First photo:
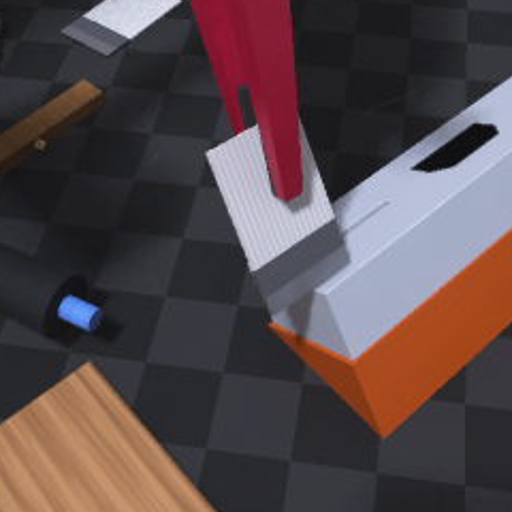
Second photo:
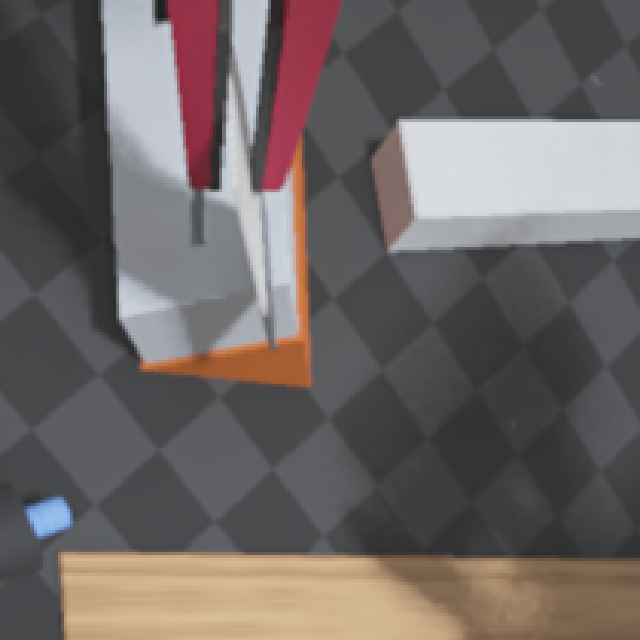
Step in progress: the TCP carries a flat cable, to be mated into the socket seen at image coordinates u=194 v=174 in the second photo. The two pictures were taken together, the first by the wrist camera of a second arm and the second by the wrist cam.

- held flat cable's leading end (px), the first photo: (310,287)
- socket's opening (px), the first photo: (351,227)
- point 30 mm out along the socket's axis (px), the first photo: (303,104)
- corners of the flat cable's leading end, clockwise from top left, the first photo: (268,315), (347,260), (350,261), (272,317)
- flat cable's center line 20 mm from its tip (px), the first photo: (277,197)
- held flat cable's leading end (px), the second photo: (269,287)
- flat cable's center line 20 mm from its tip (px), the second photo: (249,192)
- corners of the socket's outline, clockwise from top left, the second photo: (185,105), (198,101), (204,242), (191,244)
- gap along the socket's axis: 0.001 m
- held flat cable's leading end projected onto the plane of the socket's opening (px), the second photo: (270,291)
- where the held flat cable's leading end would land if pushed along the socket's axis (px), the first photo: (312,292)
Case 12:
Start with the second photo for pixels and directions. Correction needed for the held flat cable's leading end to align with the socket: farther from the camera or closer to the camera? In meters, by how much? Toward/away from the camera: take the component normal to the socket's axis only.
0.023 m farther
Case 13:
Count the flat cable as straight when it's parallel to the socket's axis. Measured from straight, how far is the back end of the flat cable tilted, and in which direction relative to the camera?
2.8°, away from the camera
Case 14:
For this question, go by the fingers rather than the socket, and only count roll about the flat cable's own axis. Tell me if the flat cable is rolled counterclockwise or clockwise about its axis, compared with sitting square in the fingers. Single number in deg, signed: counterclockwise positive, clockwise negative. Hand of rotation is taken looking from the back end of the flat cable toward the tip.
5.6
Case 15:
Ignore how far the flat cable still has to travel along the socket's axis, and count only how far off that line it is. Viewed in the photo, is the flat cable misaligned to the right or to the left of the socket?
Right
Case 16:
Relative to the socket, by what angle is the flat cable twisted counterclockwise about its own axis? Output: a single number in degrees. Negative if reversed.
1.7
